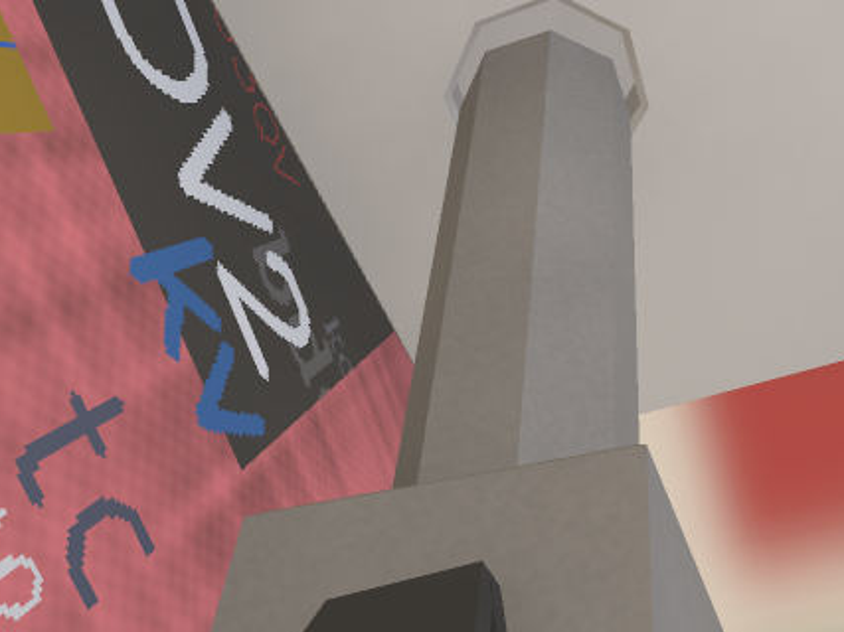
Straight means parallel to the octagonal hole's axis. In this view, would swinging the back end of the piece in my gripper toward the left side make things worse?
Yes
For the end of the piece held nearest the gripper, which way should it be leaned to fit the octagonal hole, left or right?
right
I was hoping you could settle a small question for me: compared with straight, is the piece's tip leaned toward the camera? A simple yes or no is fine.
Yes
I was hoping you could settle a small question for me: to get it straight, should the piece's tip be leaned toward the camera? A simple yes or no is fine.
No
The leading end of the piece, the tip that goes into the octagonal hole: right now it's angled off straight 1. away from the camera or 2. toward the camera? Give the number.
2
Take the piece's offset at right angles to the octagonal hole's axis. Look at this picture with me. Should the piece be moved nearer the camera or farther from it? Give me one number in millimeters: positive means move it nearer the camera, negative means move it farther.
-0.9 mm
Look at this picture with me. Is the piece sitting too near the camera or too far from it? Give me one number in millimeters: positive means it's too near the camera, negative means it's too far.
+0.9 mm
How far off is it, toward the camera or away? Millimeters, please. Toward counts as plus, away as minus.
+0.9 mm
